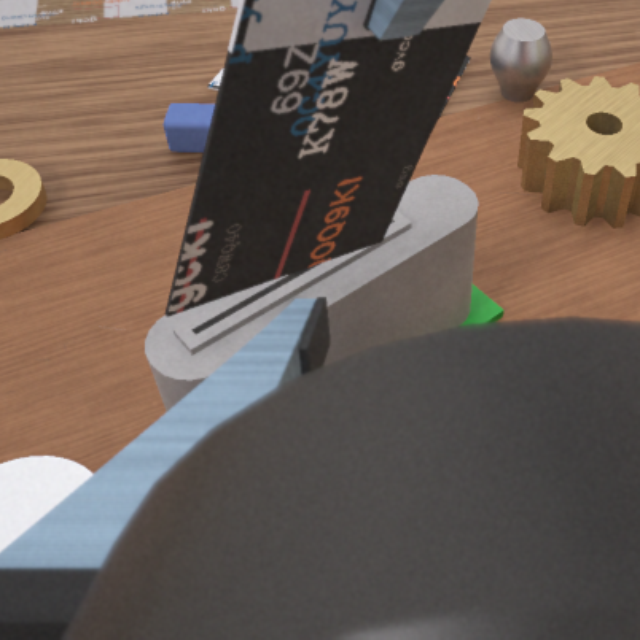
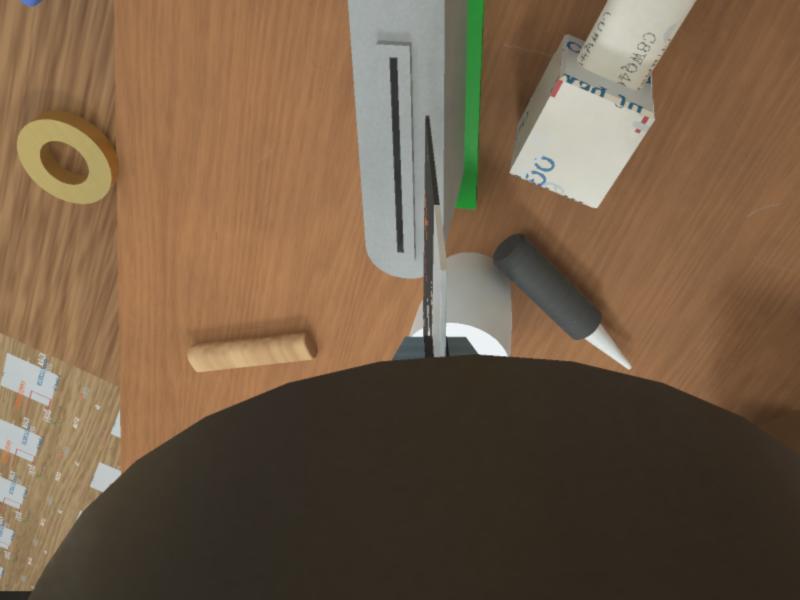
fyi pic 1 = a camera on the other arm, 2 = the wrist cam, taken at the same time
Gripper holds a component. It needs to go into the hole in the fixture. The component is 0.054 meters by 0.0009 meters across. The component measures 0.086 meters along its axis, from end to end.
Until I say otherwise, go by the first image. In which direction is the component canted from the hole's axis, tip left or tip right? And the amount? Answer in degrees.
19° left

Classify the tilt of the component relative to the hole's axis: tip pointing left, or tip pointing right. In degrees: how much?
19° left

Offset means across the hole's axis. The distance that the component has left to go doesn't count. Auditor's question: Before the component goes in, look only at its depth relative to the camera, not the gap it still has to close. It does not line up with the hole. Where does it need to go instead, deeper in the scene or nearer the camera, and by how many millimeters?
Deeper in the scene, 12 mm

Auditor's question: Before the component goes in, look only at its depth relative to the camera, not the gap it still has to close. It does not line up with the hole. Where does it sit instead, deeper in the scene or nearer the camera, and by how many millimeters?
Nearer the camera, 12 mm

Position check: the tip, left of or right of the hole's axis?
Left

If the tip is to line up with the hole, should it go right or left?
Right
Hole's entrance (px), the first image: (300, 271)
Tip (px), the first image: (284, 274)
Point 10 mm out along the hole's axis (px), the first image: (296, 241)
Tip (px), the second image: (425, 228)
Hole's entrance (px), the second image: (397, 163)
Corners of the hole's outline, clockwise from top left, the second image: (389, 59), (397, 59), (403, 251), (397, 250)
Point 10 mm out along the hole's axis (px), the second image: (388, 186)
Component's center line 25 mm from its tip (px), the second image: (428, 271)
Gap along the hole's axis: 13 mm
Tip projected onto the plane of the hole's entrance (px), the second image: (434, 197)
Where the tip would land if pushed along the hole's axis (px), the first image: (290, 314)
